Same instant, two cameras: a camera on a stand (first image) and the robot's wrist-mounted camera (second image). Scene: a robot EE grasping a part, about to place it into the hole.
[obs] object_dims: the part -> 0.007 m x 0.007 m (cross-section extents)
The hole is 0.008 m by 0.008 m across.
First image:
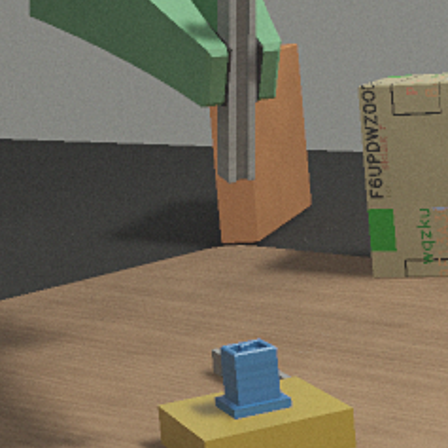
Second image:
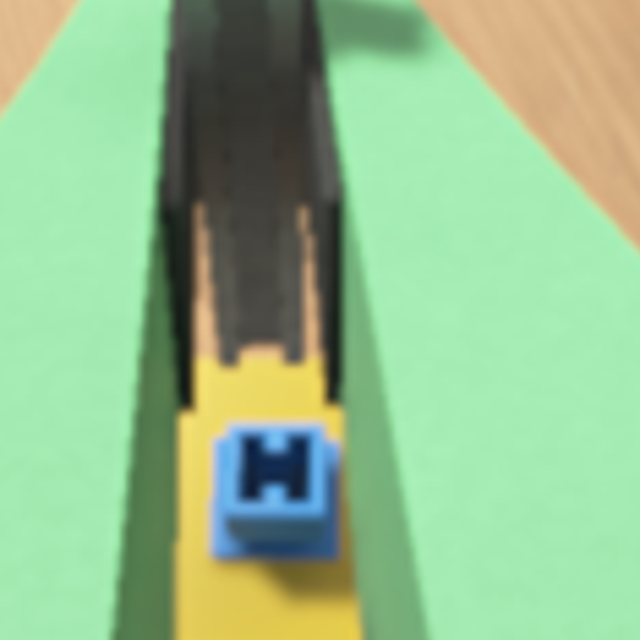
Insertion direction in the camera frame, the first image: [0.07, 0.99, 0.10]
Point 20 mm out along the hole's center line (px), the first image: [240, 268]
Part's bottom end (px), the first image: [236, 178]
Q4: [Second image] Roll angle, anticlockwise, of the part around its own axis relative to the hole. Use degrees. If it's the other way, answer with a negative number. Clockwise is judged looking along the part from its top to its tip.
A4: 4
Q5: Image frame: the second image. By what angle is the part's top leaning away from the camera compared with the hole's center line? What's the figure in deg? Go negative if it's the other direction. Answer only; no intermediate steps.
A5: 12
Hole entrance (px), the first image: [247, 346]
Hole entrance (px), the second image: [275, 468]
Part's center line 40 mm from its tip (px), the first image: [236, 22]
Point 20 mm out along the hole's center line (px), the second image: [274, 415]
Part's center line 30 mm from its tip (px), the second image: [246, 80]
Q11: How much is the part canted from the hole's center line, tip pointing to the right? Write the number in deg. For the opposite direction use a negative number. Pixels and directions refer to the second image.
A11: 1
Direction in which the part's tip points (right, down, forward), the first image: [-0.05, 0.96, 0.28]
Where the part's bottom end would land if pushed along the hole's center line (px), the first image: [251, 345]
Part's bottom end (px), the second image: [260, 333]
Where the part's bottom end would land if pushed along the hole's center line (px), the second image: [265, 470]
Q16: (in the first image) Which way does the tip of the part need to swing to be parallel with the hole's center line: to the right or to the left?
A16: Right
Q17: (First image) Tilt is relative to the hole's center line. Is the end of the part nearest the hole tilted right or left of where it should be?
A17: left
